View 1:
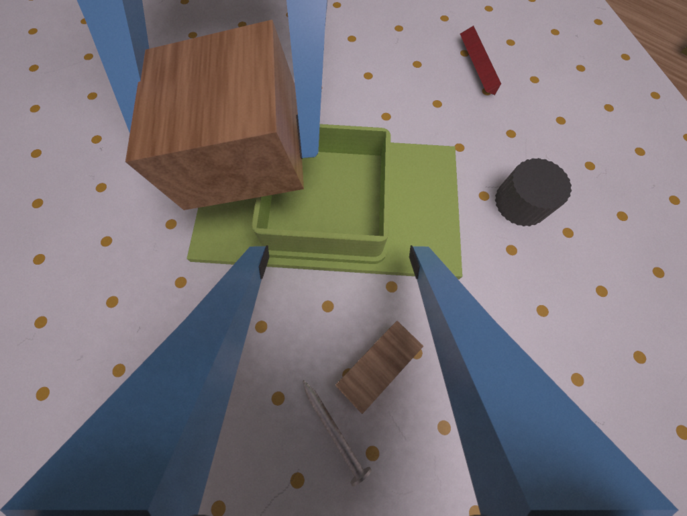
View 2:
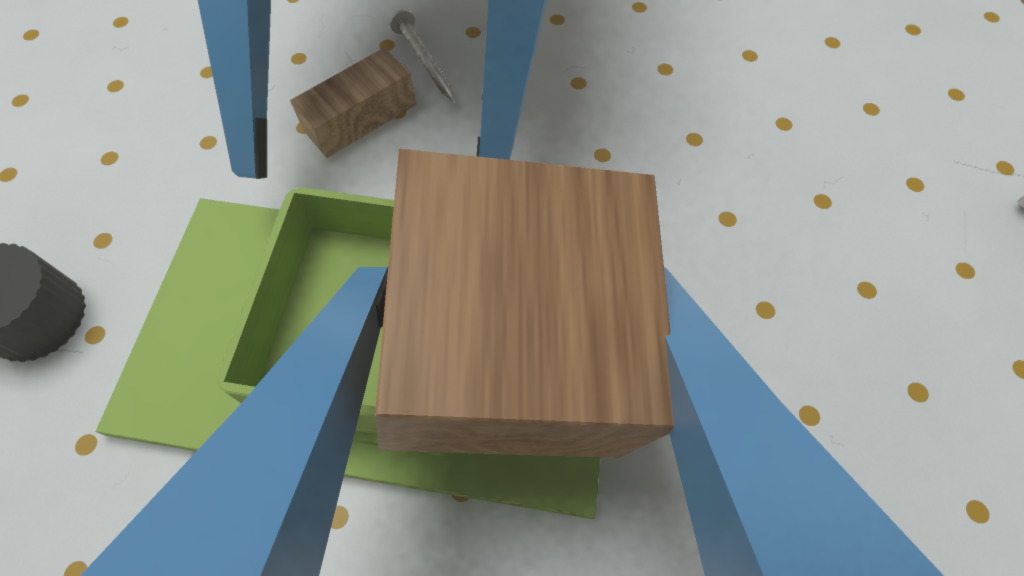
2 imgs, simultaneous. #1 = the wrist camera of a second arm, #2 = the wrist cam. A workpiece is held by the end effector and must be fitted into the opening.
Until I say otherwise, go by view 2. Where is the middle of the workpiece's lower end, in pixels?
(503, 339)

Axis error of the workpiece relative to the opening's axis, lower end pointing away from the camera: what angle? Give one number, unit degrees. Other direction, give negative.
5.1

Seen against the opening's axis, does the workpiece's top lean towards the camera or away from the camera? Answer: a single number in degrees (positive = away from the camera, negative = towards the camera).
-5.1

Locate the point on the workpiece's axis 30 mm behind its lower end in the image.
(530, 284)

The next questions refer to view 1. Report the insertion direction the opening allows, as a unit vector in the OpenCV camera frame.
[-0.01, 0.33, 0.94]

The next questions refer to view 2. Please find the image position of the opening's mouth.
(364, 295)

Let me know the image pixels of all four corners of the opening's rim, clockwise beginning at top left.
(294, 192), (489, 220), (448, 418), (223, 381)

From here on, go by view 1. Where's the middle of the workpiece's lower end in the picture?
(243, 149)

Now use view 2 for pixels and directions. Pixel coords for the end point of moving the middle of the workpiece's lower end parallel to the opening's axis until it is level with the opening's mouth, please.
(503, 348)

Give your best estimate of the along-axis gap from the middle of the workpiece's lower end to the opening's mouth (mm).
5 mm

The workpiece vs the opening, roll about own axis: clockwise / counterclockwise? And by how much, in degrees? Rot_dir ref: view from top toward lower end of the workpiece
counterclockwise, 9.3°

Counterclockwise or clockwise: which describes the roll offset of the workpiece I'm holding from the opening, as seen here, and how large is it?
Counterclockwise, 9.3°.

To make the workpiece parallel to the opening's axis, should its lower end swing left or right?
right

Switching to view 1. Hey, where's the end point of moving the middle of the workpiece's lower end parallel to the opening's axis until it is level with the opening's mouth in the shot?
(246, 156)

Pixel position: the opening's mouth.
(324, 177)

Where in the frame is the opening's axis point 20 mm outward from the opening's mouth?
(323, 146)

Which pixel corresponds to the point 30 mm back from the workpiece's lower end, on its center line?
(205, 90)

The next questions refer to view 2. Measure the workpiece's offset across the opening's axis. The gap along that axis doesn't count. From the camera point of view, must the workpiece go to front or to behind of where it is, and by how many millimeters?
To behind, 22 mm

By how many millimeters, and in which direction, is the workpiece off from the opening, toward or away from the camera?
22 mm toward the camera

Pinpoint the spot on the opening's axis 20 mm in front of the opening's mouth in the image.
(344, 254)

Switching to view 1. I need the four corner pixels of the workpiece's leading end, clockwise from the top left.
(192, 114), (297, 92), (304, 189), (184, 210)
